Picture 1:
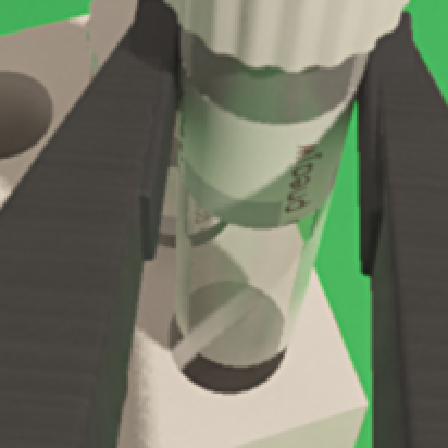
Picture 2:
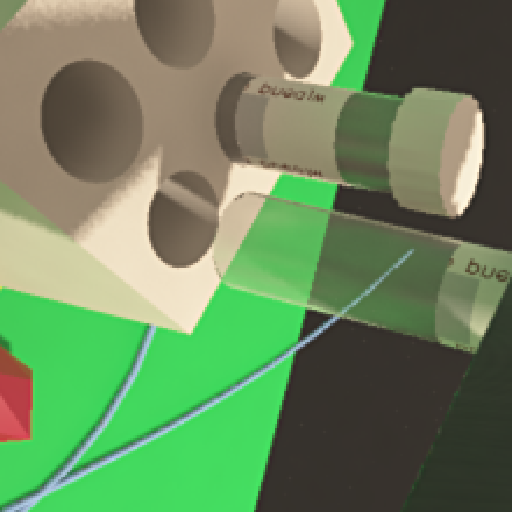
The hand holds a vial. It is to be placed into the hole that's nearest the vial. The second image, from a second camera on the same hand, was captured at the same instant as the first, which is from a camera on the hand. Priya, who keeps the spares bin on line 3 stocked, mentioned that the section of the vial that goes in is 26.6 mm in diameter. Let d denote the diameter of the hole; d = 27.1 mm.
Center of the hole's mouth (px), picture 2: (185, 220)
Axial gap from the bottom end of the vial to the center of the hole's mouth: 18.3 mm
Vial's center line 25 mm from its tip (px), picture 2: (325, 260)
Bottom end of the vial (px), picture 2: (242, 239)
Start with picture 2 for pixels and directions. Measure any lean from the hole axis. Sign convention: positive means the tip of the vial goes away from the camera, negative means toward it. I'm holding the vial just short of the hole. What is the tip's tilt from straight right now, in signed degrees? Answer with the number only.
-1.6
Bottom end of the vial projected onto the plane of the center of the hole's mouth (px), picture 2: (185, 227)
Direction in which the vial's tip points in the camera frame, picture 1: [-0.05, 0.56, 0.83]
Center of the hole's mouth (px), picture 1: (228, 336)
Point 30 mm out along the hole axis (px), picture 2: (281, 240)
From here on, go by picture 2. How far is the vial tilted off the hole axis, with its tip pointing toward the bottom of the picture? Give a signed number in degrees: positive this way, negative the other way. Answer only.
-1.8
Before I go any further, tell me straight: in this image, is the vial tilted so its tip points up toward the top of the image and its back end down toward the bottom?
Yes
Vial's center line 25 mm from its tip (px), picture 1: (244, 255)
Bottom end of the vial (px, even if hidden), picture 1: (237, 307)
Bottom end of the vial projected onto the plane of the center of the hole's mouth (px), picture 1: (236, 340)
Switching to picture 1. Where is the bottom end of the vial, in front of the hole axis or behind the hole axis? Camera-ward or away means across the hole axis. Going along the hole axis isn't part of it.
In front
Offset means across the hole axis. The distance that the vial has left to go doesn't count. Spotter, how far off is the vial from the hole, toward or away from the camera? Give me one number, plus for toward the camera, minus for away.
+1.0 mm
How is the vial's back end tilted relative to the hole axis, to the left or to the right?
Right
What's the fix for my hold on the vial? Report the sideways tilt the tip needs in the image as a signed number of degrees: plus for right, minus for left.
2.4°
